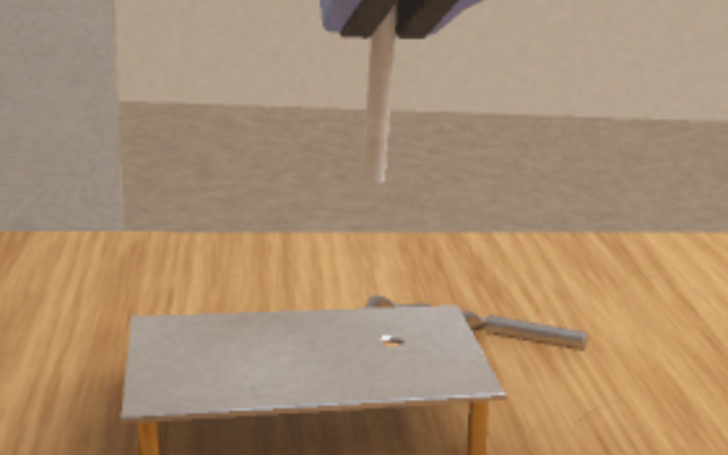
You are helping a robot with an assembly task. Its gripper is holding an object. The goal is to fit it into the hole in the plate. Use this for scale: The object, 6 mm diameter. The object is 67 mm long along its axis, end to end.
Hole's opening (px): [391, 341]
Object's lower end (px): [373, 179]
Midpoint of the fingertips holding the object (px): [380, 11]
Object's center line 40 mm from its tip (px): [383, 28]
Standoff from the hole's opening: 43.4 mm
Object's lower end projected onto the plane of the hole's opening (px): [369, 331]
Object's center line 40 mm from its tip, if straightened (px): [377, 27]
